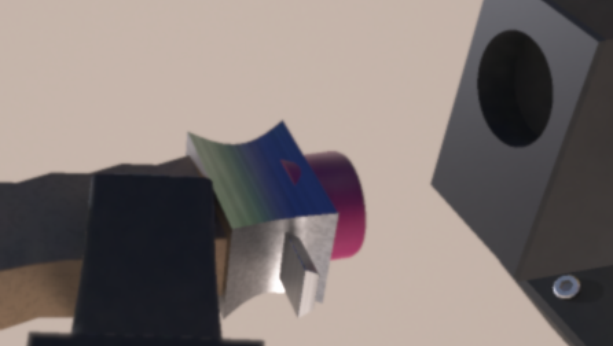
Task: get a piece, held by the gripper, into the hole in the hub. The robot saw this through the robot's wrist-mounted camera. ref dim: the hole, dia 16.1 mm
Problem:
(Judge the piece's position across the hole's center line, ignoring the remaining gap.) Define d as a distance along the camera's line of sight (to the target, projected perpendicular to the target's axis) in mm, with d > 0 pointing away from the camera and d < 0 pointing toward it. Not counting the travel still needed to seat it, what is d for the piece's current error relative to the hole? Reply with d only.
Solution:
14.1

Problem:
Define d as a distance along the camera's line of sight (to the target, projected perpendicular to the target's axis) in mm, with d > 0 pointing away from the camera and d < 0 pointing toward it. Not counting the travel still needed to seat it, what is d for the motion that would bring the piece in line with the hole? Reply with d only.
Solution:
-14.1

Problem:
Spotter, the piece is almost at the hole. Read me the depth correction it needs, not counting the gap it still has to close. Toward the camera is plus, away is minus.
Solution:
+14.1 mm

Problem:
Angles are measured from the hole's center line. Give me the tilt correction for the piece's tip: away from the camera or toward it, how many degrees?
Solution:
Away from the camera, 6.0°

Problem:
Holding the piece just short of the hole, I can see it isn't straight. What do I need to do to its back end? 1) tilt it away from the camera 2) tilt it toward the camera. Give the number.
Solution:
2

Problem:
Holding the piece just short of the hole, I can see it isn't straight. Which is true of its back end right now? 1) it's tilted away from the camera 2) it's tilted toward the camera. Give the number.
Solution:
1

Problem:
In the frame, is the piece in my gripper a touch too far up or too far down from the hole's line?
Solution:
down

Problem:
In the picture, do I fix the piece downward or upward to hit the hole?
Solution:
Fix it upward in the picture.
